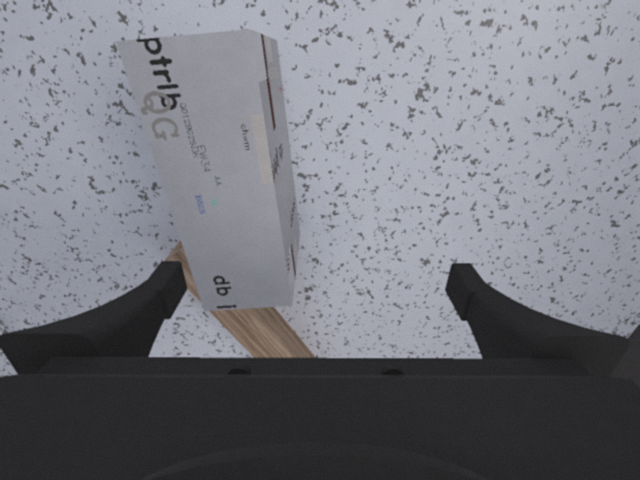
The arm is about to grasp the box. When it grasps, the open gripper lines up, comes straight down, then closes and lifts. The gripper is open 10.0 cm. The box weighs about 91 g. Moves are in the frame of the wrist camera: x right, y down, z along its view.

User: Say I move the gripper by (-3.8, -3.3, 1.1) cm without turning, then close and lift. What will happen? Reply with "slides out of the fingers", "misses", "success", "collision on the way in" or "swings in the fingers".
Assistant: success

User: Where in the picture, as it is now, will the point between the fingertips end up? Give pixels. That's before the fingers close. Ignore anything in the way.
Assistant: (225, 192)

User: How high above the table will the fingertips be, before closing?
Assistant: 6.9 cm

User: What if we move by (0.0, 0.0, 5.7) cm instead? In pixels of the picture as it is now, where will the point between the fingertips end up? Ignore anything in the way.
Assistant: (317, 264)

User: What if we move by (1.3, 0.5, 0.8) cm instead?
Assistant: (349, 285)

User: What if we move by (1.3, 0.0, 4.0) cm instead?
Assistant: (342, 267)

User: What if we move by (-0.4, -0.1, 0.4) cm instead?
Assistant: (307, 272)
